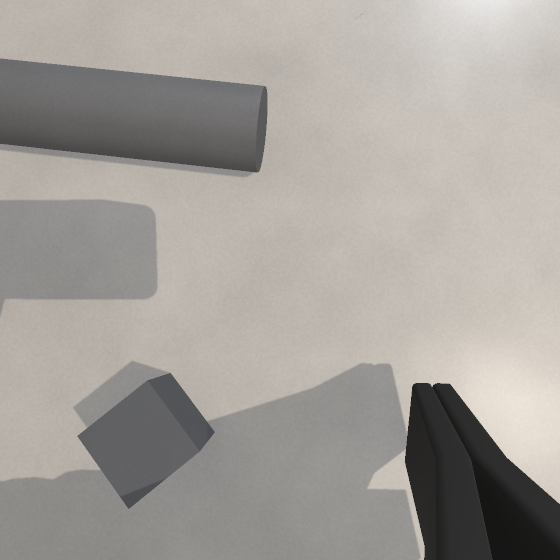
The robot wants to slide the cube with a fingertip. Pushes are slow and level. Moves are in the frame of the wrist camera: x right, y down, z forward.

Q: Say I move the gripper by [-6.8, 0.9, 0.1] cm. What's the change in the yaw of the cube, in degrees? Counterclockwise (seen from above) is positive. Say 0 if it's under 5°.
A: -27
